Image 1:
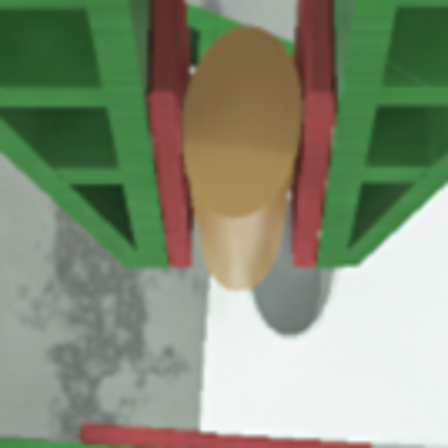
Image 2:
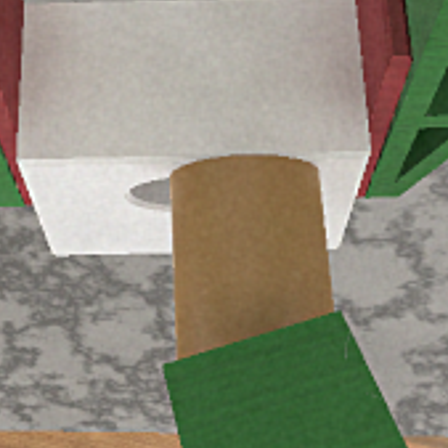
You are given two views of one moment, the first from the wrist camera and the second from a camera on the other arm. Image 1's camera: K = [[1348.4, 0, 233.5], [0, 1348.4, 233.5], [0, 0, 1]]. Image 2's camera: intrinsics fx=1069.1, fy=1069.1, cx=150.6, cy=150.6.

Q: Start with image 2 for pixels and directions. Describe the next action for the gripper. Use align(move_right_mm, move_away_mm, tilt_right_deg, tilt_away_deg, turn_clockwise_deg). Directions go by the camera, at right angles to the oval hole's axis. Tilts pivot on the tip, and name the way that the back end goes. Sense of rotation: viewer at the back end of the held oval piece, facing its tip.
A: align(-5.1, 6.4, -1, 2, -3)
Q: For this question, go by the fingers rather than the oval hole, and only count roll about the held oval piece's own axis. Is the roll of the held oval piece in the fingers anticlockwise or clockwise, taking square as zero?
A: clockwise
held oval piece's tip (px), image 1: (242, 223)
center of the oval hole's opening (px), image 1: (292, 266)
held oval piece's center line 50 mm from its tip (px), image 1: (241, 125)
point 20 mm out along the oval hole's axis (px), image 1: (304, 245)
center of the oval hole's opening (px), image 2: (201, 194)
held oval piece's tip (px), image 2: (244, 174)
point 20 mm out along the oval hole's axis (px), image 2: (206, 359)
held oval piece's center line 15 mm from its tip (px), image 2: (253, 299)
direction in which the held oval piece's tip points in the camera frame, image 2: [-0.03, -0.89, 0.45]
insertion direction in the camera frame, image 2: [-0.01, -0.91, 0.42]
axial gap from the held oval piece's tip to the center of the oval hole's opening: 0 mm
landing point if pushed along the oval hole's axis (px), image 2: (244, 171)
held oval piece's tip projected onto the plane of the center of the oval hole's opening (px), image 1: (242, 223)
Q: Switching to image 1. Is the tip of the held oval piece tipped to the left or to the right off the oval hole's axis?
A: right
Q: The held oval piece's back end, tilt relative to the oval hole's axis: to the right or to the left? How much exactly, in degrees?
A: left, 2°
